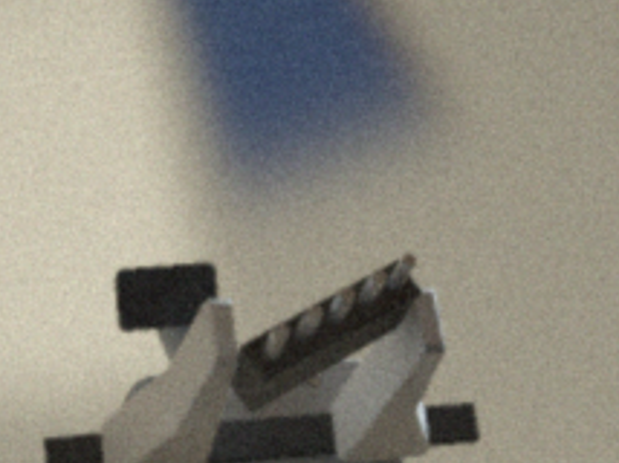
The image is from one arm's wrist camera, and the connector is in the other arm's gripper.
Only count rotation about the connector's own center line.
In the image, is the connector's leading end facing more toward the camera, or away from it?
toward
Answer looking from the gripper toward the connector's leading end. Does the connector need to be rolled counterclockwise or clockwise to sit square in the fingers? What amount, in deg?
counterclockwise, 27°
